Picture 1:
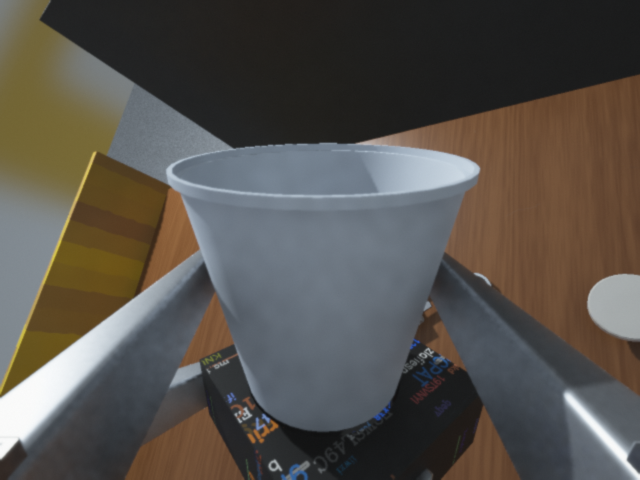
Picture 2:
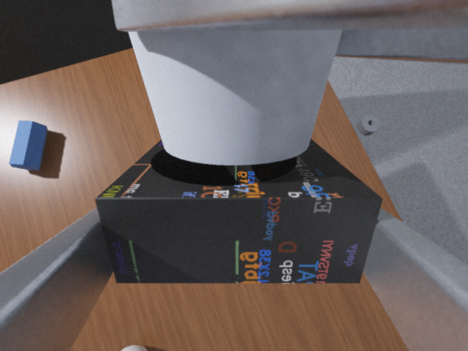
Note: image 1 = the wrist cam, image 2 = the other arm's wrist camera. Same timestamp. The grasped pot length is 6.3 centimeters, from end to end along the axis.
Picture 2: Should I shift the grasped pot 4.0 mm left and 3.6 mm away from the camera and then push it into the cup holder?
Yes. It's already straight, so go ahead.
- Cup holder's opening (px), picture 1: (323, 366)
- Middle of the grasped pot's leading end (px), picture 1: (323, 363)
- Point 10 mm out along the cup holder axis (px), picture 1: (324, 342)
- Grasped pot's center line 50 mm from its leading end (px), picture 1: (322, 212)
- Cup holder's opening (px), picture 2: (224, 155)
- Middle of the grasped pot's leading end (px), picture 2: (236, 140)
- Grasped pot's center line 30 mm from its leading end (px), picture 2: (235, 37)
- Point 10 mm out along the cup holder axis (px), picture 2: (224, 127)
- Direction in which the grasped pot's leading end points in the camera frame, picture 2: [0.01, 0.92, 0.39]
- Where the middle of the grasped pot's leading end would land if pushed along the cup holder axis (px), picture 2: (236, 158)
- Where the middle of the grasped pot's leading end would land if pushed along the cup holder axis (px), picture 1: (323, 378)
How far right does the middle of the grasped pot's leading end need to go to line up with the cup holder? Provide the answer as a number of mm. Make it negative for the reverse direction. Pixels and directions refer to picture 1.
0.2
